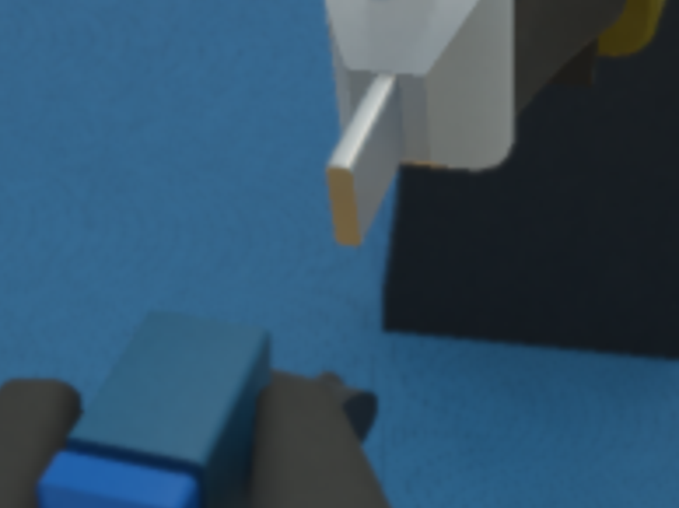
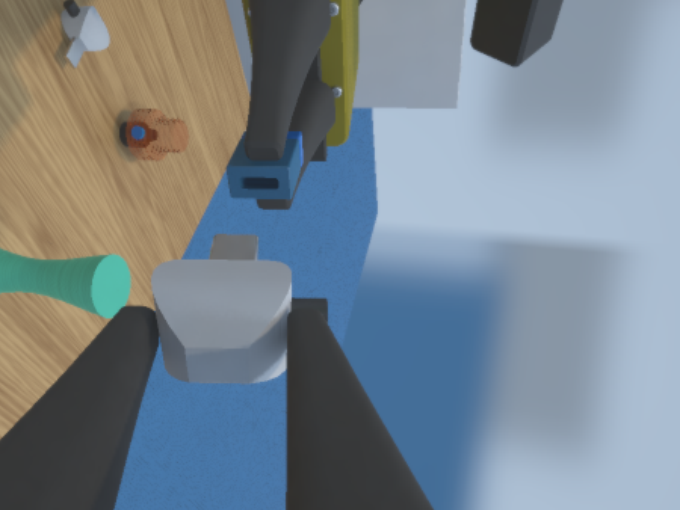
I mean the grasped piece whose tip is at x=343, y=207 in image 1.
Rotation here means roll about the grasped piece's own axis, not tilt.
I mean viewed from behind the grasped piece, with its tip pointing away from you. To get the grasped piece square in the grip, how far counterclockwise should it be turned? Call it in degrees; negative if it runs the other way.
0
